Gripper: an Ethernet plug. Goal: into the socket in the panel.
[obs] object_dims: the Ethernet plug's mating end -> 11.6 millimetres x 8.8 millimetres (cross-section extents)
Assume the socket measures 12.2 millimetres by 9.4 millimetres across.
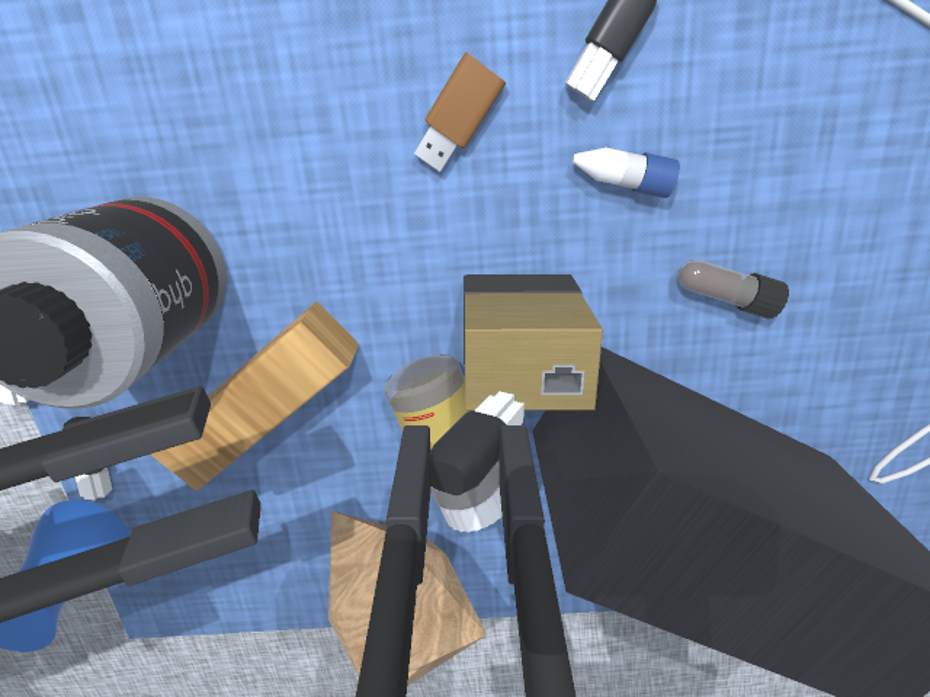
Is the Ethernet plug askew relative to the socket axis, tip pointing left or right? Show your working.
Tip at (506, 408)
30 mm back along its center line: (462, 458)
If it were straight, that would be at (514, 463)
The difference has a component of 50.5 px left
At about 3.72 px/mm, that's 50.5 / 3.72 = 13.6 mm
Its tail end leans asin(13.6 / 30) = 27° that way, so its tip points right
Answer: right
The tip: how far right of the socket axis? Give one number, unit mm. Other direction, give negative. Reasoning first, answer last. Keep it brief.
Tip at (506, 408), socket at (562, 382)
Gap along the axis ≈ 12.6 mm
Pushed straight in, it lands at (504, 389)
Its miss has a component of 58.5 px left
Scale that way ≈ 3.03 px/mm
Offset = 58.5 / 3.03 = 19.3 mm
Answer: -19.3
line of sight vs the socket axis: 28 degrees
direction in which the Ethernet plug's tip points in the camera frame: [0.46, -0.37, 0.80]
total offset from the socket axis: 19.5 mm
